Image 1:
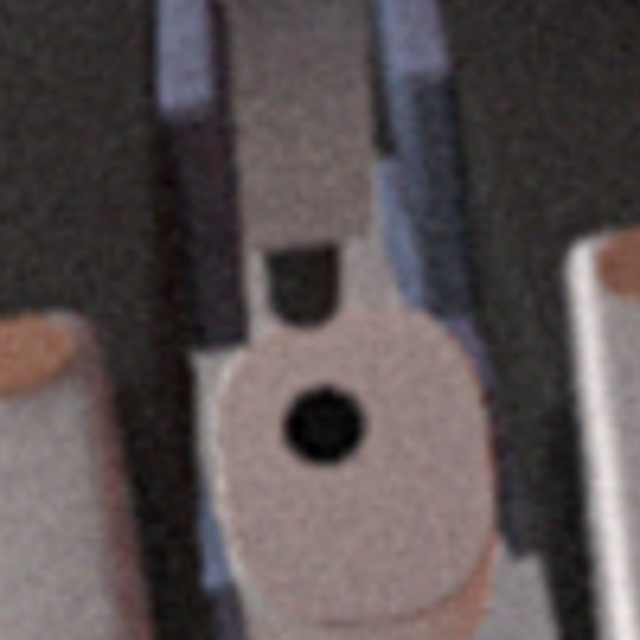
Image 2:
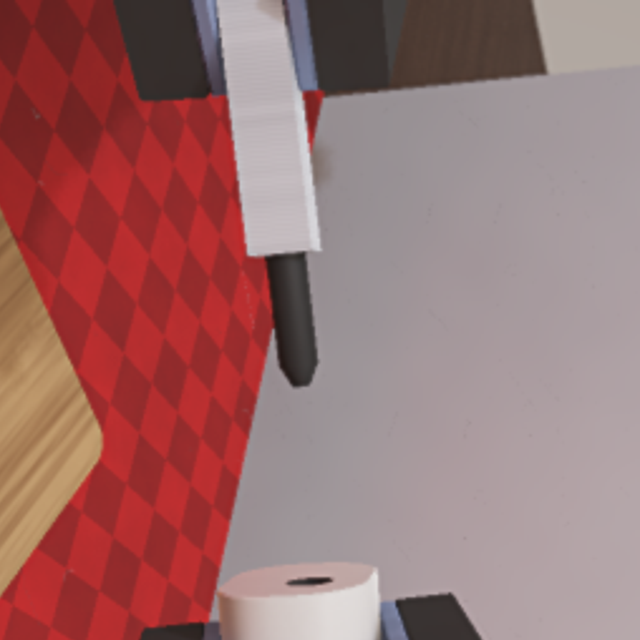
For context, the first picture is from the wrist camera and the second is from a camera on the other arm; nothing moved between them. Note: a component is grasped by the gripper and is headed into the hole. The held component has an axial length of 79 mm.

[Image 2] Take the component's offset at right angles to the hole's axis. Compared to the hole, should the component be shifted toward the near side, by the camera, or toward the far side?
Toward the near side, 0.8 mm.

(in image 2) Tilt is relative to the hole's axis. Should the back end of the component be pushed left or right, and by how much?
Right, 2°

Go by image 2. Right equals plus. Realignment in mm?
-0.9 mm

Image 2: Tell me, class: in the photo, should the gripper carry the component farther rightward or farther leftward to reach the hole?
It should carry it farther leftward.

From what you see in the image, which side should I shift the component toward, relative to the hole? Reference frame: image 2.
The left

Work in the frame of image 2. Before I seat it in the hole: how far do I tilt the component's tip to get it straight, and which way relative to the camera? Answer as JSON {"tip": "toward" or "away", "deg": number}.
{"tip": "toward", "deg": 5}

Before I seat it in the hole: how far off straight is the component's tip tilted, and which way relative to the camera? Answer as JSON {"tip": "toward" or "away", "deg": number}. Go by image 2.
{"tip": "away", "deg": 5}
